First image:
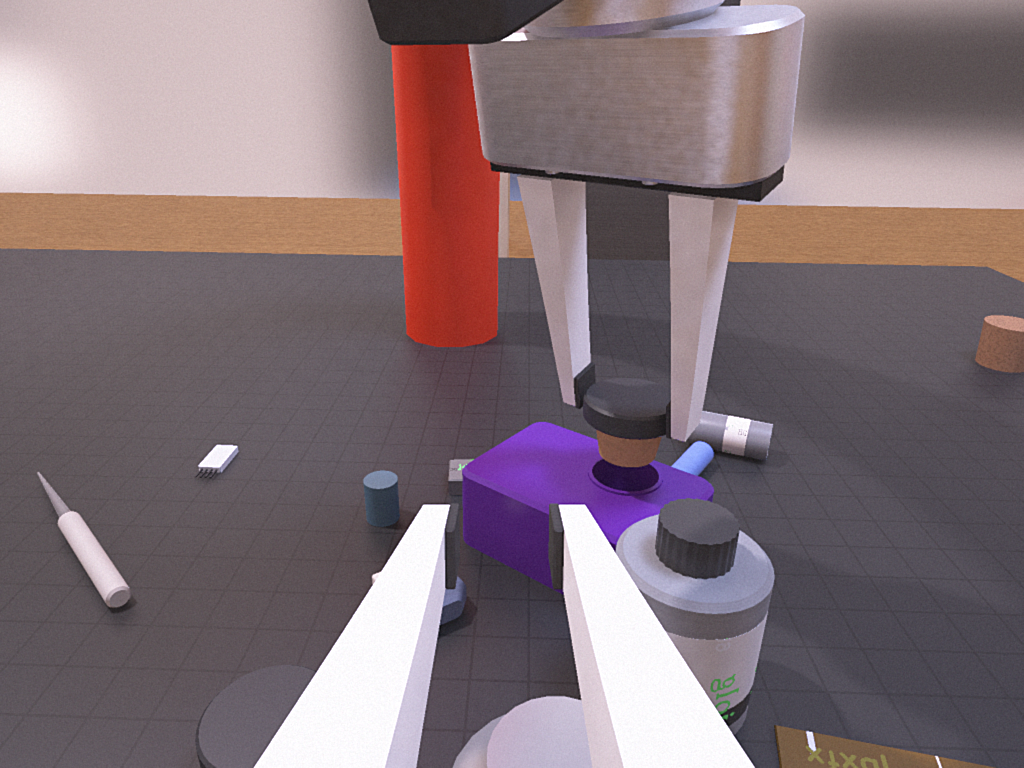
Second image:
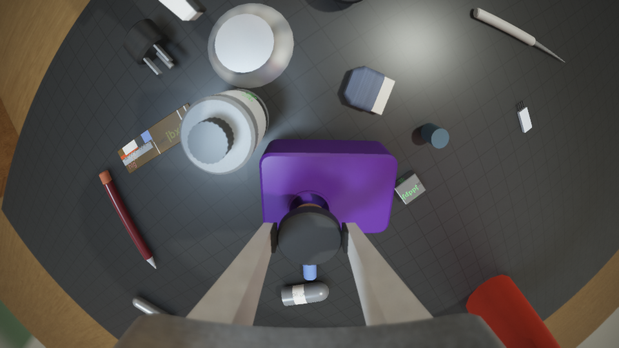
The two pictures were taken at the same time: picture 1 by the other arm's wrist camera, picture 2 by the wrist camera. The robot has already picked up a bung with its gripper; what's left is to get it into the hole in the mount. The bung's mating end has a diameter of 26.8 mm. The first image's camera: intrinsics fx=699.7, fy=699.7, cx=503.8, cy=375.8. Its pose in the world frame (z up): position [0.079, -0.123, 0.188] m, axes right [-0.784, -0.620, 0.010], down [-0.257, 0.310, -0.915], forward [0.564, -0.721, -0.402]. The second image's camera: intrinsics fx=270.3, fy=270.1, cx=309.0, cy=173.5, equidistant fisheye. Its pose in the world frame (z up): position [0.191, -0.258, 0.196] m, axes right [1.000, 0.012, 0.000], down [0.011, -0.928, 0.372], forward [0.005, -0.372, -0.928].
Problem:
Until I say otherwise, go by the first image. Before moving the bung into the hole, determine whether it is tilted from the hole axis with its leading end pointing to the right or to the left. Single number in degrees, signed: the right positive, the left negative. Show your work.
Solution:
Leading end at (626, 452)
20 mm back along its center line: (631, 408)
If it were straight, that would be at (631, 408)
The difference has a component of 0.0 px to the right
At about 2.58 px/mm, that's 0.0 / 2.58 = 0.0 mm
Its tail end leans asin(0.0 / 20) = 0° that way
Answer: 0
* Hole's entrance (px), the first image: (625, 473)
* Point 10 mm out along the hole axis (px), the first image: (627, 451)
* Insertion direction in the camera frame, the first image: [-0.01, 0.92, 0.40]
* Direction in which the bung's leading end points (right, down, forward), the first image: [-0.01, 0.92, 0.40]
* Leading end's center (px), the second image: (309, 218)
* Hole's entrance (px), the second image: (309, 211)
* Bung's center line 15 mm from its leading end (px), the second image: (309, 231)
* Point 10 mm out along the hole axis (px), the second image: (309, 219)
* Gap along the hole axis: 9.6 mm
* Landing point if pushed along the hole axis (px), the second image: (309, 211)
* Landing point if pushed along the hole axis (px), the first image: (625, 472)
